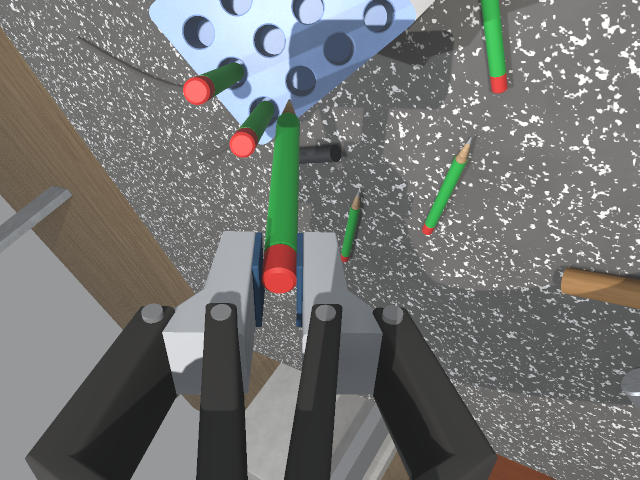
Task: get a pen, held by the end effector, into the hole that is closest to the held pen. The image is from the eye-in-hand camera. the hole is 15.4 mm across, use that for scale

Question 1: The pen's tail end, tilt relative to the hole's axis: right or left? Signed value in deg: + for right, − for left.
+1

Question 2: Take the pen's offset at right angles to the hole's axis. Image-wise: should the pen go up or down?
Up

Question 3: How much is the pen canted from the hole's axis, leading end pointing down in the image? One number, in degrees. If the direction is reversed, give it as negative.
-17

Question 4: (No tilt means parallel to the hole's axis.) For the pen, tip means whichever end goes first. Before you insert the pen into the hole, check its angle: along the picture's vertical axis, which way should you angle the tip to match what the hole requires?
Down
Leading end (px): (289, 99)
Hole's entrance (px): (300, 81)
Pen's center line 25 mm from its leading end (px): (288, 125)
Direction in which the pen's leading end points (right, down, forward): [-0.02, -0.63, 0.78]
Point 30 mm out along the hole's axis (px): (298, 87)
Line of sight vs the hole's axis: 5°

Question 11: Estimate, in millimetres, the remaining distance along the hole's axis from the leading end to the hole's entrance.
Can't tell exactly from nearly end-on: probably 25 to 54 mm. A look from the side would help.
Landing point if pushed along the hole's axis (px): (293, 90)
